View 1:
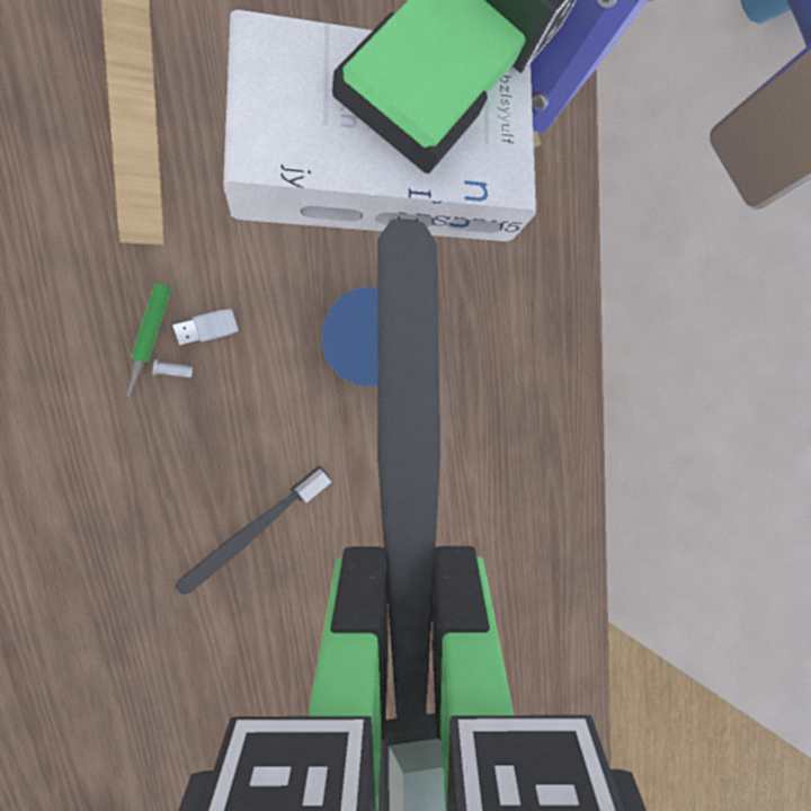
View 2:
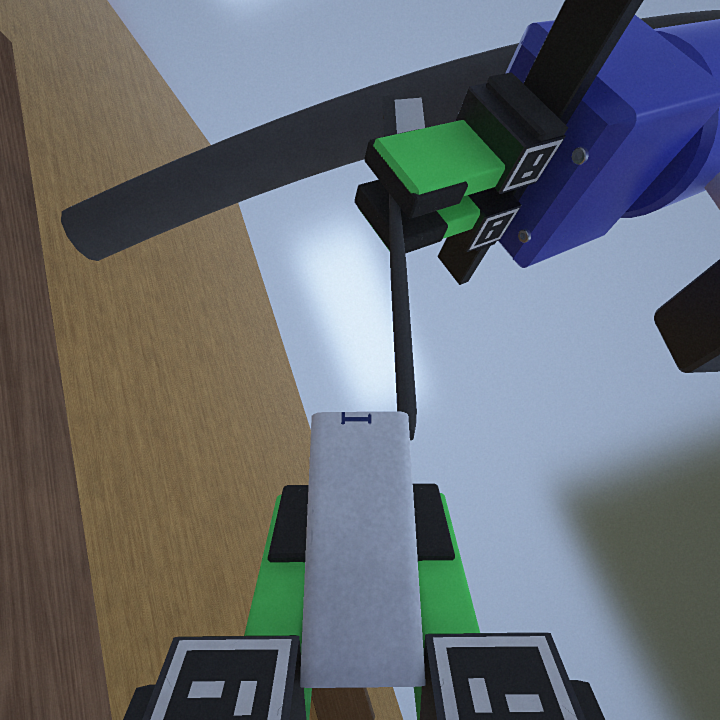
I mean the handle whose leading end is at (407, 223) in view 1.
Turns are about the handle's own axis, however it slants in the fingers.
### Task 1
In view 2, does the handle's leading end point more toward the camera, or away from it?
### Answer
Toward
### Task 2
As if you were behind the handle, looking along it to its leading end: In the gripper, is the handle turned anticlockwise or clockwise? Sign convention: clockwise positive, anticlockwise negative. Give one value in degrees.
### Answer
16
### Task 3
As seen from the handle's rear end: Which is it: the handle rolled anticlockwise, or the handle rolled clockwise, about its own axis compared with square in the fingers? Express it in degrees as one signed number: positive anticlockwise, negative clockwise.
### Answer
-16
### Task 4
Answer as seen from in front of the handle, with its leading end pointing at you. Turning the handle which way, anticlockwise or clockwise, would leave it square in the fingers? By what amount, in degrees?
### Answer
Clockwise, 16°
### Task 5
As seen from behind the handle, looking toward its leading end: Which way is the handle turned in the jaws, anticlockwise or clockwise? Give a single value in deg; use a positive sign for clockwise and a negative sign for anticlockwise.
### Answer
16
